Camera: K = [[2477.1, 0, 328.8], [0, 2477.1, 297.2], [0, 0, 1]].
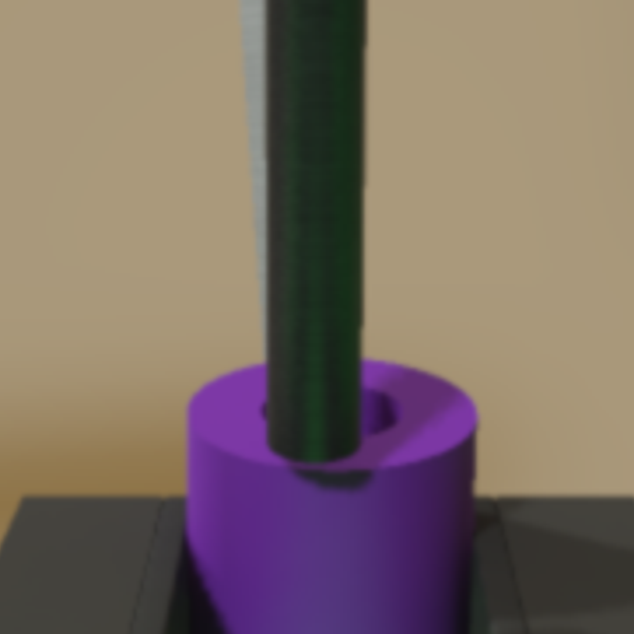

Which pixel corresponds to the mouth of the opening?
(332, 410)

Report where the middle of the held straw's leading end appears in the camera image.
(314, 442)

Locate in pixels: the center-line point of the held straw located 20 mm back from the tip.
(315, 115)

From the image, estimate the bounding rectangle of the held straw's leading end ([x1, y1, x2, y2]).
[266, 421, 361, 463]

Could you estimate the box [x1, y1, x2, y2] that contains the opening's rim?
[261, 383, 403, 439]

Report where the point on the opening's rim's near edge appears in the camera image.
(332, 439)

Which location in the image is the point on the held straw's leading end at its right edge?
(362, 442)

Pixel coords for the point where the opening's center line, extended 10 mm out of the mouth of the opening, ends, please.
(334, 258)

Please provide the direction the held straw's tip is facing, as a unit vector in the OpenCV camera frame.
[-0.01, 0.92, 0.39]

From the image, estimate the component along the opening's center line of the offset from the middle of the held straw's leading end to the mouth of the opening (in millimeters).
2.1 mm

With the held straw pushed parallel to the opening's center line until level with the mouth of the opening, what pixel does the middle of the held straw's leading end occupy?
(313, 474)

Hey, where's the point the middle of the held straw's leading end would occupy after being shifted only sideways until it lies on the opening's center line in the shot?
(332, 380)

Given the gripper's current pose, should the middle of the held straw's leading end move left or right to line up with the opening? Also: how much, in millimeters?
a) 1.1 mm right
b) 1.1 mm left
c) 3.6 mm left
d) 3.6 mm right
a

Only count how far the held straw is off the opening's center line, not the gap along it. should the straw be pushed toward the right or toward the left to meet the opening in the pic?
toward the right

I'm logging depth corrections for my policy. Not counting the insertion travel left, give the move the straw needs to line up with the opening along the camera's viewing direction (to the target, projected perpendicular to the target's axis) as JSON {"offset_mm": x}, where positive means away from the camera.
{"offset_mm": 9.6}

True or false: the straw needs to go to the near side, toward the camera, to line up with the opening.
False

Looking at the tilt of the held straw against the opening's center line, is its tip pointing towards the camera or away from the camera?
Away

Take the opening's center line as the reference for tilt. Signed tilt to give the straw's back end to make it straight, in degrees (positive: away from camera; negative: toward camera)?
+2.7°
